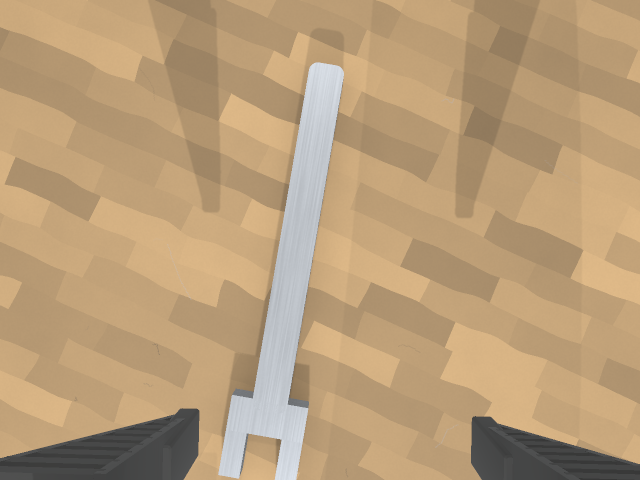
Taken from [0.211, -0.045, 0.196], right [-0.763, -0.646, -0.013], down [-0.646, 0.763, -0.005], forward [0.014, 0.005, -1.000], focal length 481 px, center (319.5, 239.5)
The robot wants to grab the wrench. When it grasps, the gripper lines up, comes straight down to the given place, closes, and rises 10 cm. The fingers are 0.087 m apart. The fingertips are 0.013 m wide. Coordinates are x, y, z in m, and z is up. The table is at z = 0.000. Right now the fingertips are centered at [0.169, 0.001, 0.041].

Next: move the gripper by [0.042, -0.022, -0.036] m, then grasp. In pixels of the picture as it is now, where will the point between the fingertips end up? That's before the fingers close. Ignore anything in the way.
[287, 289]

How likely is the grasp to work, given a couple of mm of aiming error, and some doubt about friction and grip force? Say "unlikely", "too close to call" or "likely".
likely
